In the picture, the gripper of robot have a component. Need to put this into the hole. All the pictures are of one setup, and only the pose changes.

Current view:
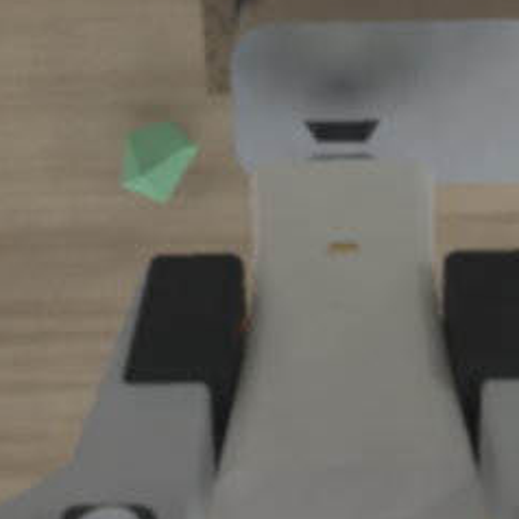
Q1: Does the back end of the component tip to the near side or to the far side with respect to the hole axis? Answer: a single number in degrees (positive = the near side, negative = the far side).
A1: 0
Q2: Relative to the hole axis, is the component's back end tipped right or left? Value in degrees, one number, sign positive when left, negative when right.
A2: 0
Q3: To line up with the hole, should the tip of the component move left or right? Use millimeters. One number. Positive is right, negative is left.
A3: 0.0
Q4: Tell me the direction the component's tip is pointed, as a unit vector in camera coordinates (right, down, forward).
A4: [0.01, -0.44, 0.90]

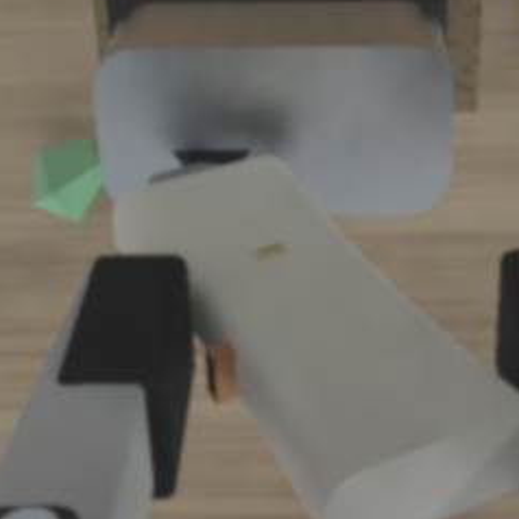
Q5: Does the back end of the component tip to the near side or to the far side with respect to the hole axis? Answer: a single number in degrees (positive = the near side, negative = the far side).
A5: 7
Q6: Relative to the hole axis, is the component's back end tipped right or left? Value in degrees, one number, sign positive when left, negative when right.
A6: -27
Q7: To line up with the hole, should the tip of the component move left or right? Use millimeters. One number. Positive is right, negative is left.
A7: 3.8
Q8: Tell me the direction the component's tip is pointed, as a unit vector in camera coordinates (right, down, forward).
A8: [-0.46, -0.39, 0.80]
